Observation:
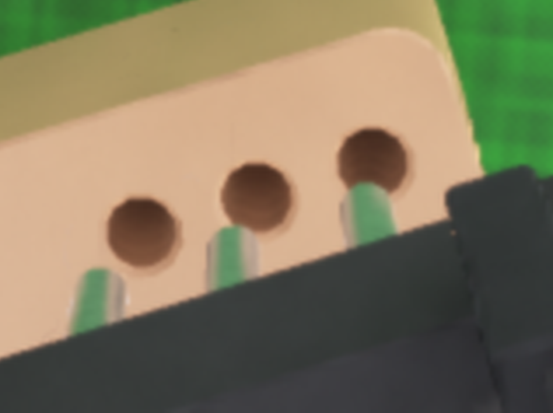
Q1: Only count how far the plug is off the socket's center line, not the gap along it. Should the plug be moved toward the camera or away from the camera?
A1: away from the camera

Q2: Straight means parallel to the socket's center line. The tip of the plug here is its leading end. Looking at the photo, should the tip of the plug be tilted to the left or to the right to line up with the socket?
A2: To the right.

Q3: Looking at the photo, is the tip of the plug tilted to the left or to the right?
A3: To the left.

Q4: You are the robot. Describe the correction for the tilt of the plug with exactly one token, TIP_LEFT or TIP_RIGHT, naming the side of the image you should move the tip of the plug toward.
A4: TIP_RIGHT

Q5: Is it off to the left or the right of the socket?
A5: left

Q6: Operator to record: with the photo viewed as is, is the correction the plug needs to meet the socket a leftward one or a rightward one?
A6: Rightward
